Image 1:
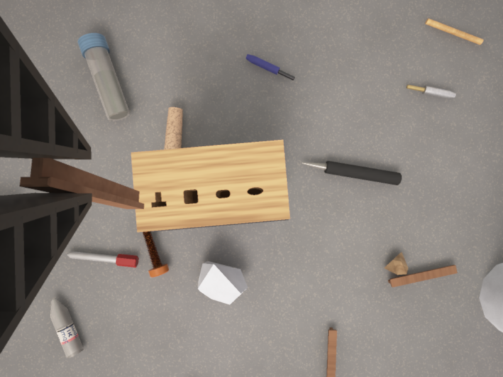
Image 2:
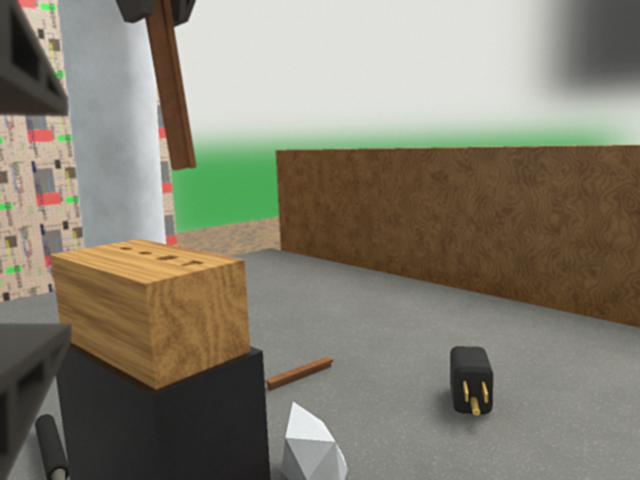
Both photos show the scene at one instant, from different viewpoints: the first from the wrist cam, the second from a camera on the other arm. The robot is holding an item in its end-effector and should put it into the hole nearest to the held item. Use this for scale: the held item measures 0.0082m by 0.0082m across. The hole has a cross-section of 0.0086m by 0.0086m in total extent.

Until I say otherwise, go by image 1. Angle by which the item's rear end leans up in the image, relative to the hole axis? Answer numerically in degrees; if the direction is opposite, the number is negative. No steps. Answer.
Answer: 7
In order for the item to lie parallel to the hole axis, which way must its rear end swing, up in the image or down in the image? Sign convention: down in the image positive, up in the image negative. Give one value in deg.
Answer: 7
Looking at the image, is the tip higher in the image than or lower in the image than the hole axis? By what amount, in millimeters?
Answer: 0 mm
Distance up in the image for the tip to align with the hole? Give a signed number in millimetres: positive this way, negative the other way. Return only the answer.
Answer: 0
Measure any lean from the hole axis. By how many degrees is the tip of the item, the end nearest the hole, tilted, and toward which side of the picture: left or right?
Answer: 4° to the right
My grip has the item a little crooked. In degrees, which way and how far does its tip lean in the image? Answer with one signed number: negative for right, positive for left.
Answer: -4°
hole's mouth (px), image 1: (158,199)
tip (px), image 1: (136,200)
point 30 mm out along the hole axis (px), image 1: (142,200)
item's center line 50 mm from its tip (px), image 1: (73,181)
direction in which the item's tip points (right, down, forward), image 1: [0.05, 0.15, 0.99]
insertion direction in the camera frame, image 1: [-0.01, 0.02, 1.00]
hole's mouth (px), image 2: (190,263)
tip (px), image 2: (182,168)
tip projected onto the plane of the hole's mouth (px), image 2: (190,263)
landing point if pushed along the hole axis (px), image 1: (158,199)
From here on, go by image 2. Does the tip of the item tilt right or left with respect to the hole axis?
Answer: right
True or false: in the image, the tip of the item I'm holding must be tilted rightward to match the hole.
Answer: False
